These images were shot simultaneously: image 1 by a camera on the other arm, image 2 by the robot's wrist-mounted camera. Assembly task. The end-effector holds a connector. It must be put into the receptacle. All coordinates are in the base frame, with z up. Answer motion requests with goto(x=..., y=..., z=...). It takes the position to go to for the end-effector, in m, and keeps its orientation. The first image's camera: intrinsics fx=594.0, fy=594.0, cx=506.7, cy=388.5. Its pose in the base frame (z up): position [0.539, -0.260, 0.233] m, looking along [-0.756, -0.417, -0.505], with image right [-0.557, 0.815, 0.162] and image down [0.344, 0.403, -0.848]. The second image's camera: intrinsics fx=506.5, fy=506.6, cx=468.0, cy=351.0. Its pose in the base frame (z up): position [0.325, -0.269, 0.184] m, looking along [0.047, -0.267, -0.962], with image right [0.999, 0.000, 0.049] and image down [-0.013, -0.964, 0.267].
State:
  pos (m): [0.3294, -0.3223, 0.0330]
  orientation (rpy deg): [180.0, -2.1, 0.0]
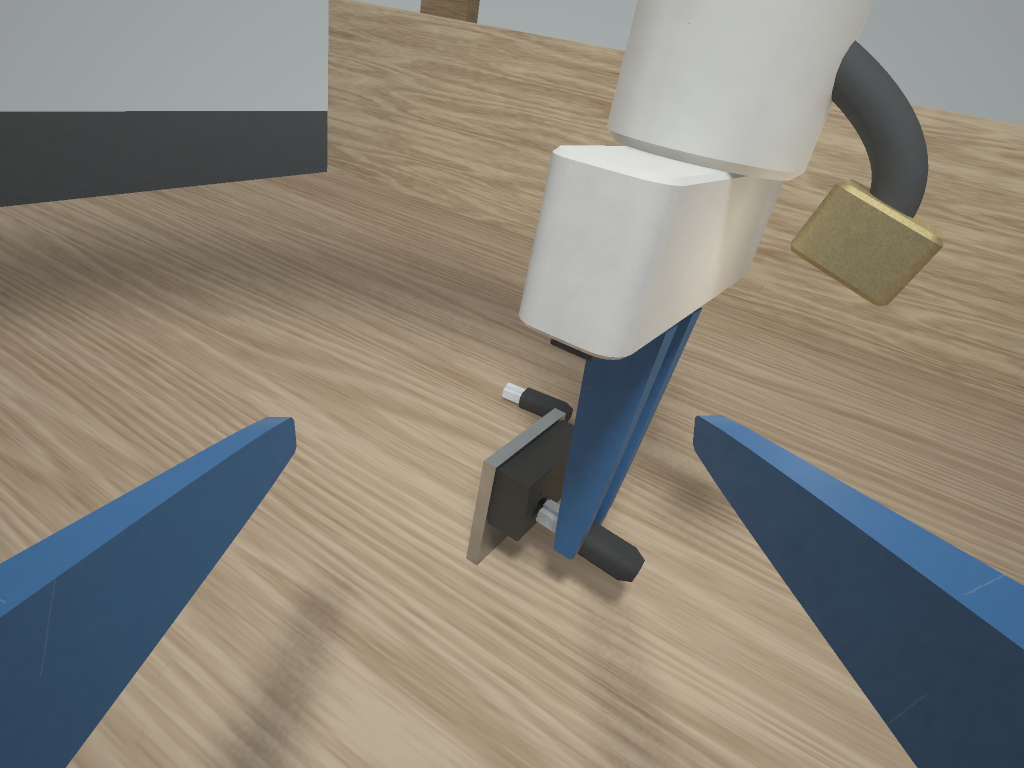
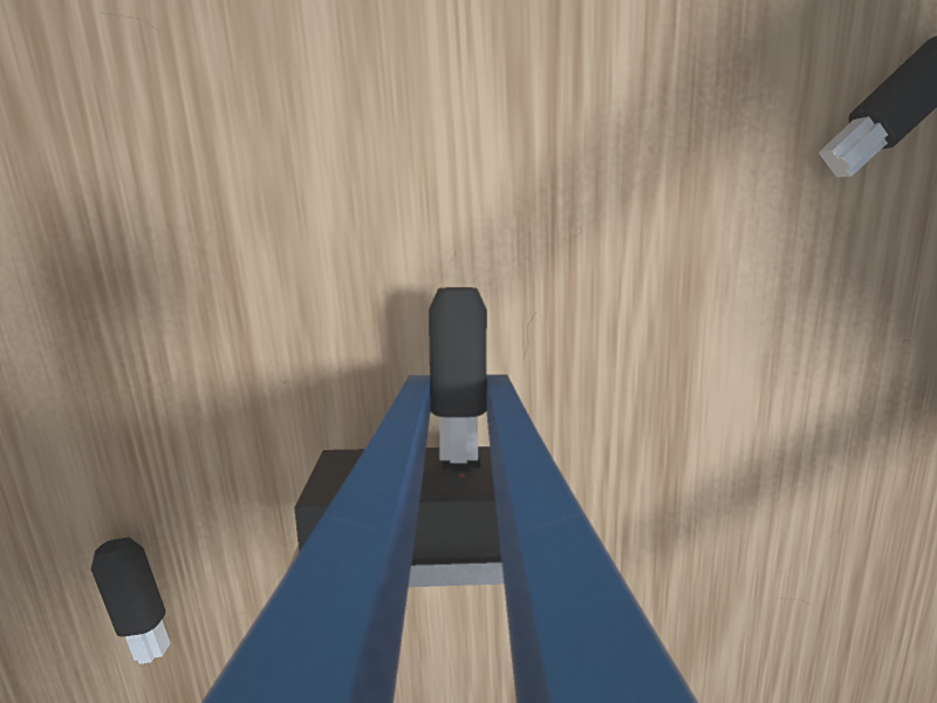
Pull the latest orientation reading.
[180.0, -2.1, 0.0]
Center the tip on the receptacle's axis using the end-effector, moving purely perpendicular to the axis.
goto(x=0.3301, y=-0.3223, z=0.0332)
